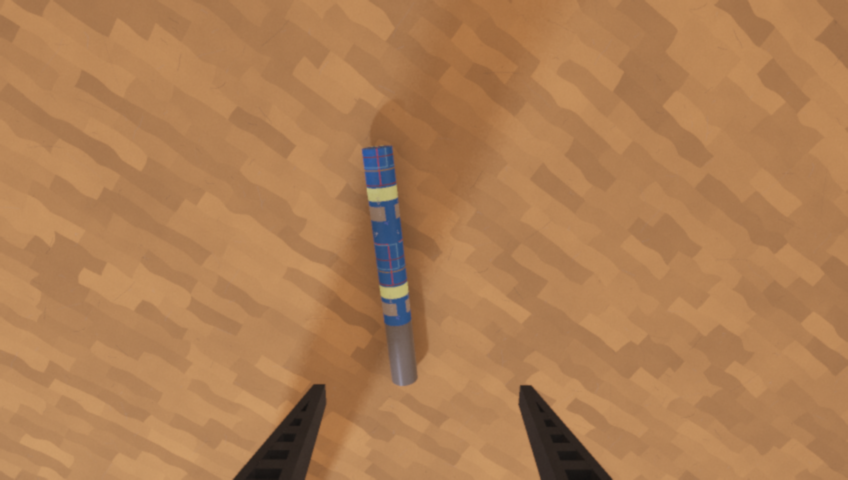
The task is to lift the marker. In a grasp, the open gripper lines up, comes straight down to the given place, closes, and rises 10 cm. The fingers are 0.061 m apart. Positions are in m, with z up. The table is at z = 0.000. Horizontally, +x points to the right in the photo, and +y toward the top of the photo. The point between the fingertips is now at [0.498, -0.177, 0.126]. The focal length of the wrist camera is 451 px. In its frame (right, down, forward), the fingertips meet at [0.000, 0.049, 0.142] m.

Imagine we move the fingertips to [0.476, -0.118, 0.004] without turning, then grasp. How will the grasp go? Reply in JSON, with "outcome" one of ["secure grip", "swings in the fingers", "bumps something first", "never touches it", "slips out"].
{"outcome": "secure grip"}

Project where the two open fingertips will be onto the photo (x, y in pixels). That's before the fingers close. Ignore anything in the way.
[323, 157] and [437, 158]

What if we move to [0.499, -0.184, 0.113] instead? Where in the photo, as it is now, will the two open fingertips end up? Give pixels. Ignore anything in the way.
[339, 388] and [514, 389]

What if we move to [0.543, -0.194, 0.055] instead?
[452, 331] and [579, 332]

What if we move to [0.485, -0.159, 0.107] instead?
[296, 314] and [474, 315]

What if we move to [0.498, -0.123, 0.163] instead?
[272, 282] and [573, 285]

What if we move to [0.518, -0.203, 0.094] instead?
[397, 400] and [548, 400]

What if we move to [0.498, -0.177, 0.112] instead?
[334, 368] and [510, 369]

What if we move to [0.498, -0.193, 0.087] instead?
[347, 368] and [496, 369]
